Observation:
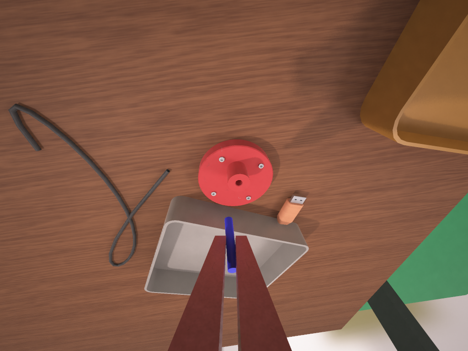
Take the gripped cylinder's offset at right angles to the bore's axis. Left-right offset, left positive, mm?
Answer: 9.6 mm

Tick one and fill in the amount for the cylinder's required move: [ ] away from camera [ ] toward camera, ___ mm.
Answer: Away from camera, 3.4 mm

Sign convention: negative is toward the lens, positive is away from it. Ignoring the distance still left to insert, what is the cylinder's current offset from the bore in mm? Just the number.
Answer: -3.4

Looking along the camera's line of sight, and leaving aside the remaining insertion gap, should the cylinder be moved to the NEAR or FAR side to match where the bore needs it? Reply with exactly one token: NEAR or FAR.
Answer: FAR
